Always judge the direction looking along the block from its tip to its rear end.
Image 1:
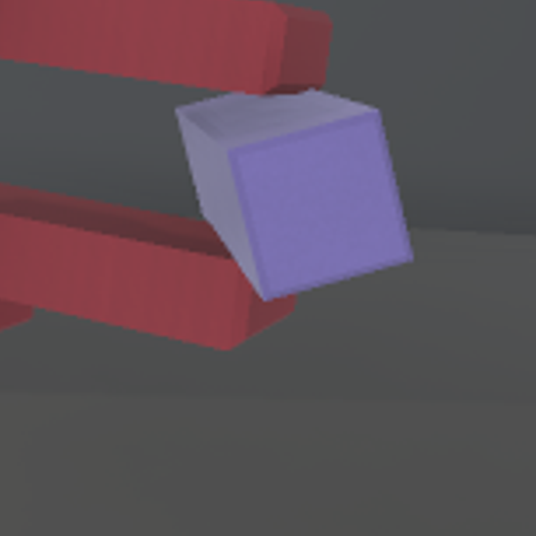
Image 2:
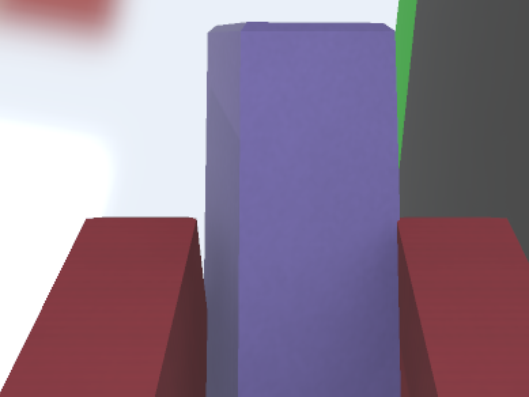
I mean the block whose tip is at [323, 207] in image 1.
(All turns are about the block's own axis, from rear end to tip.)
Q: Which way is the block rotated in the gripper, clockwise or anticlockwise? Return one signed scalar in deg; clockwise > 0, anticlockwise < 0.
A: -21
